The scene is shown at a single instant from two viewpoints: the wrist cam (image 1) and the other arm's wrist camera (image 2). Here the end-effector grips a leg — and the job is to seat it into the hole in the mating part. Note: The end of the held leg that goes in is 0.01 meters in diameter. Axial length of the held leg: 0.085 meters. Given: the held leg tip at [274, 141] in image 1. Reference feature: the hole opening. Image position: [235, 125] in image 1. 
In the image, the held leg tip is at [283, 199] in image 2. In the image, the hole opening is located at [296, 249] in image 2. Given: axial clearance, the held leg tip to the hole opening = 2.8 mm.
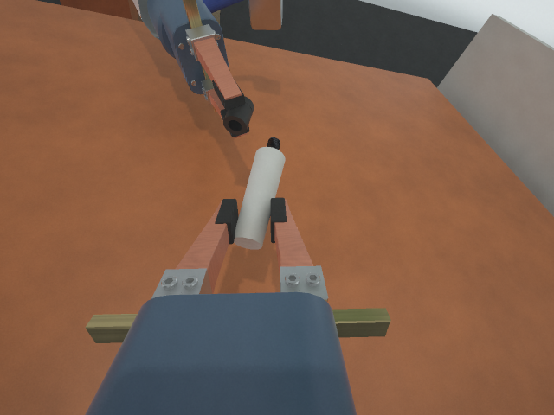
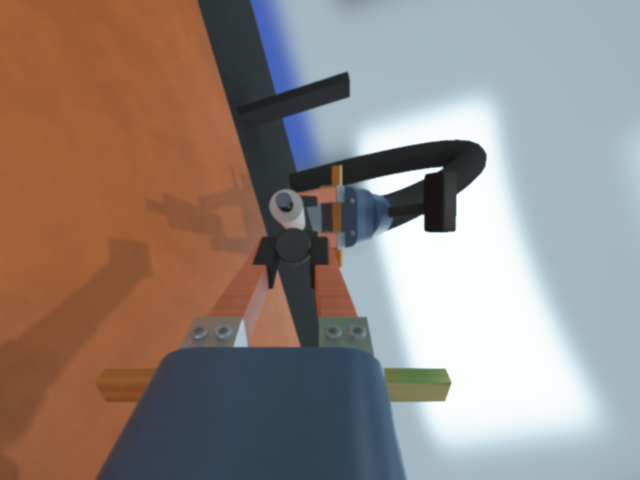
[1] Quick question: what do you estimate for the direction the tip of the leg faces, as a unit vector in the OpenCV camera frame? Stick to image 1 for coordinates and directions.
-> [0.19, -0.86, 0.48]

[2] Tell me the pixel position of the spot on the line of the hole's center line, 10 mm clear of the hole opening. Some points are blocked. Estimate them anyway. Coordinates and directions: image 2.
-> [297, 250]

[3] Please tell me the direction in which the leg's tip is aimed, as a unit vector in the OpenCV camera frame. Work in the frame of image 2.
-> [0.00, -0.11, -0.99]

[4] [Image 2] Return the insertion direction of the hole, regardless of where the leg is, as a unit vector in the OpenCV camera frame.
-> [0.00, -0.11, -0.99]

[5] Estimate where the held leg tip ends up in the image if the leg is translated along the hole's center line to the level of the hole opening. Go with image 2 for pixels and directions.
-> [282, 198]

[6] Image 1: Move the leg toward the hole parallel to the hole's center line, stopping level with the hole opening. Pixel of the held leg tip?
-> [275, 139]

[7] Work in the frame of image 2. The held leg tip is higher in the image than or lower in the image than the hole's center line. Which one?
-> higher

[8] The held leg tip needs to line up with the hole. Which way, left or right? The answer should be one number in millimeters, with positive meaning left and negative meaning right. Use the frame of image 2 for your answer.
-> -8.7

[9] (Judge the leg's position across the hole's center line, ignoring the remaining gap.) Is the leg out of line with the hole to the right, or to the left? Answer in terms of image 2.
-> left
